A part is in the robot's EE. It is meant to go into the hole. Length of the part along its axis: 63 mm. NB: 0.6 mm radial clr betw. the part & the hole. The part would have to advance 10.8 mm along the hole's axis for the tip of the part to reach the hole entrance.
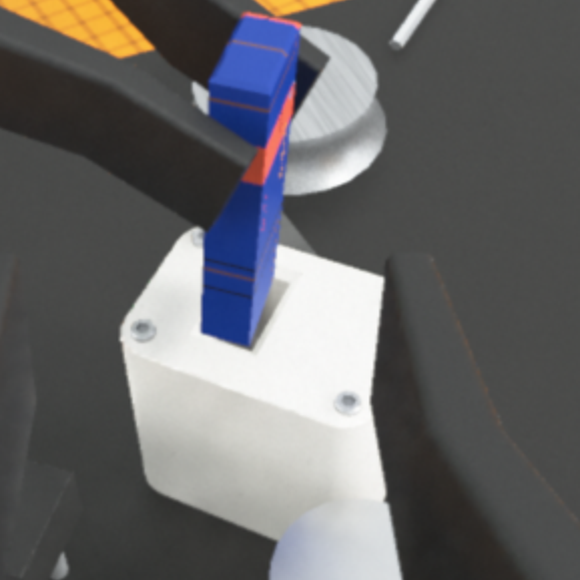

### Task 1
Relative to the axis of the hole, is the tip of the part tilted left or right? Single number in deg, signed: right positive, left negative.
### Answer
-5

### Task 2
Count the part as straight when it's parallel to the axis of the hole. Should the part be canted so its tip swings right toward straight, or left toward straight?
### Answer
Right

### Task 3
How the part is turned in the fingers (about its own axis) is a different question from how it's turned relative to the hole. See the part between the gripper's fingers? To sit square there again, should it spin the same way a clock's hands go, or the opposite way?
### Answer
It should spin the same way as a clock's hands, by 13°.
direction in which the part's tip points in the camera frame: [-0.02, 0.69, 0.72]
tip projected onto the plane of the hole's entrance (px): (239, 340)
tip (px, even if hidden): (237, 307)
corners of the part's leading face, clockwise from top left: (230, 271), (269, 280), (245, 345), (205, 334)
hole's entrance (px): (248, 302)

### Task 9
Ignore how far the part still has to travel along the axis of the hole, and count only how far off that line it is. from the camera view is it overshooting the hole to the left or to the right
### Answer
to the left

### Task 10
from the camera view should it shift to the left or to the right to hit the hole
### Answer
to the right
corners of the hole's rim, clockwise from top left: (244, 261), (291, 276), (251, 346), (203, 329)

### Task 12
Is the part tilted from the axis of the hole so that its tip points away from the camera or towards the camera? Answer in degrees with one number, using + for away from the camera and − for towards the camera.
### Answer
-1

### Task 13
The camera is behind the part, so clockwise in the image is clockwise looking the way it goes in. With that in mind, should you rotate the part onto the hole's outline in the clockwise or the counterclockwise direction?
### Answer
Rotate it in the clockwise direction.

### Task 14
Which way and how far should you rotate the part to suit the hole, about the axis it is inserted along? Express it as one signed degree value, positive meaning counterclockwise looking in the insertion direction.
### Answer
-9°

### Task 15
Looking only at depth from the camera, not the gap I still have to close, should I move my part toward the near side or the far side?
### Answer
Toward the far side.

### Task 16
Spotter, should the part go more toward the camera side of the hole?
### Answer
No
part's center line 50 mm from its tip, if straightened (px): (228, 114)
